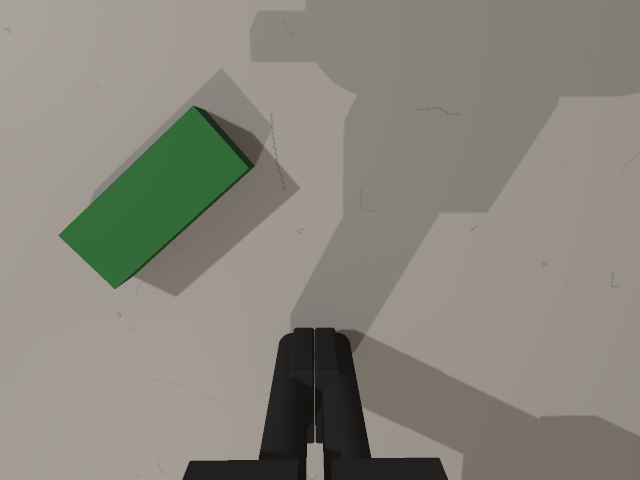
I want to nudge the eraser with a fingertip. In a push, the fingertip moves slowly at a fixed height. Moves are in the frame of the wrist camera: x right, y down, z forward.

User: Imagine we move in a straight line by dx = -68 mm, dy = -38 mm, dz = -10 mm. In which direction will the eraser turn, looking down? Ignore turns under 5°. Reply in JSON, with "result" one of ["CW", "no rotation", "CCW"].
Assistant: {"result": "CW"}
